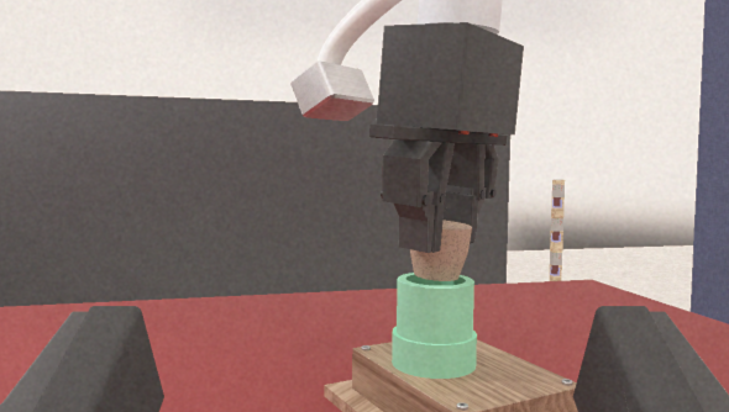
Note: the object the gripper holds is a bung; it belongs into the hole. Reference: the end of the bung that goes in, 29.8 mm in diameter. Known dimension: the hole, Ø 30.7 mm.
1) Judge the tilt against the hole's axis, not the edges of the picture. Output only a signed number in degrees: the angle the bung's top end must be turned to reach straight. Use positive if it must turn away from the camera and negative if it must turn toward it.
2
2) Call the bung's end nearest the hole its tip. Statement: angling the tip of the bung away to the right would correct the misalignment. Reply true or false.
true
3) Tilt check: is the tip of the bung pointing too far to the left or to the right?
left
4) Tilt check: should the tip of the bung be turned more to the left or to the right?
right
